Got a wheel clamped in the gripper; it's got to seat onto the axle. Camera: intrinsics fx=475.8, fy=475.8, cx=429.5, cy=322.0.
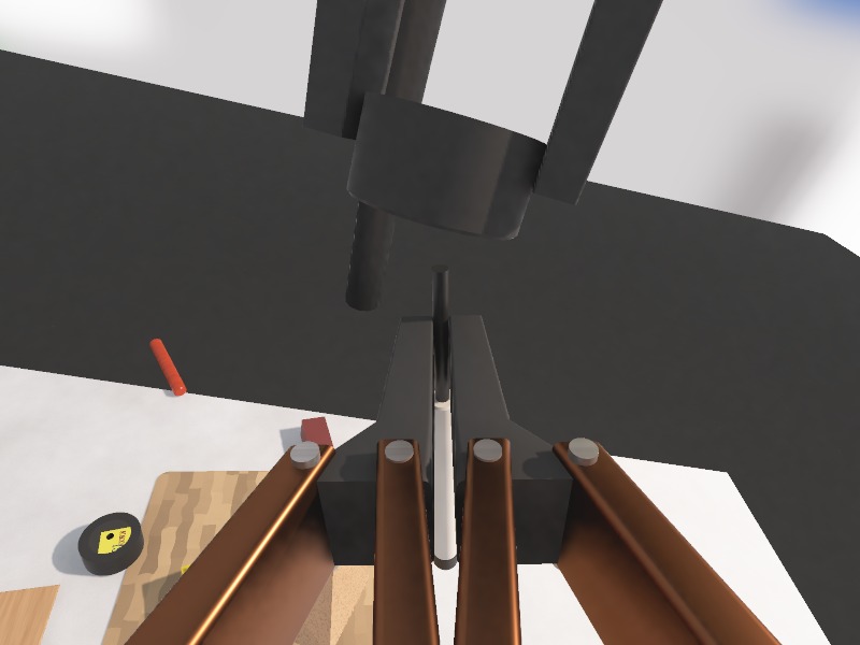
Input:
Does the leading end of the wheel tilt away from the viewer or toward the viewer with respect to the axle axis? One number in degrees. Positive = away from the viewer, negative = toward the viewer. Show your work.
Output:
If it were straight, the wheel would be seen about 68° from end-on
It's seen about 83° from end-on
Its rear end leans 83 - 68 = 15° away from the viewer, so its leading end points toward the viewer
Answer: -15
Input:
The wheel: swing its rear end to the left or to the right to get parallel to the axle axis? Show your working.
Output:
Leading end at (432,213)
10 mm back along its center line: (444,166)
If it were straight, that would be at (431,167)
The difference has a component of 13.7 px to the right
At about 4.8 px/mm, that's 13.7 / 4.8 = 2.9 mm
Its rear end leans asin(2.9 / 10) = 17° that way, so its leading end points to the left
Answer: Left
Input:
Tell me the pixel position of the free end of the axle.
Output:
(440,268)
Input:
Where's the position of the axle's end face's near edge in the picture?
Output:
(440,272)
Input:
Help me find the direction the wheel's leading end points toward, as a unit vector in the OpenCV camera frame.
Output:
[-0.26, 0.90, 0.34]
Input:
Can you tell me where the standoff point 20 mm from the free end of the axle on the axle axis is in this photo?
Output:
(438,184)
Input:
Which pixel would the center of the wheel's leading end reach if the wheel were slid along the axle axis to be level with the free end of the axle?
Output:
(433,268)
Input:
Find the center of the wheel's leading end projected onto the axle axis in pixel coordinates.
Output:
(439,212)
